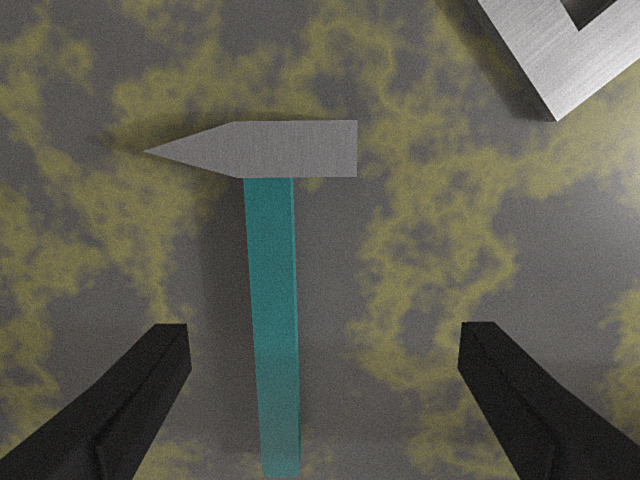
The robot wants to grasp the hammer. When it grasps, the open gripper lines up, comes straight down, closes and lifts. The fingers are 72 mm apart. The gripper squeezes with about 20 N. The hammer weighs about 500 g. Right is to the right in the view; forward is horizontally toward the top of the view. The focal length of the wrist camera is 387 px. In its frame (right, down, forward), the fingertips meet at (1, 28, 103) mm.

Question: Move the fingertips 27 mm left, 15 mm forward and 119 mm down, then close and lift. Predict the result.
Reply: It's held firmly, and lifts cleanly.

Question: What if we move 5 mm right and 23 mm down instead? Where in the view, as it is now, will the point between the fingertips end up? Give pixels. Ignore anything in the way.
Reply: (339, 308)

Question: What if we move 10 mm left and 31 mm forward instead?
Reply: (282, 233)

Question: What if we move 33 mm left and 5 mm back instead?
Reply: (202, 362)

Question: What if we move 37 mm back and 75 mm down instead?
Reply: (323, 329)
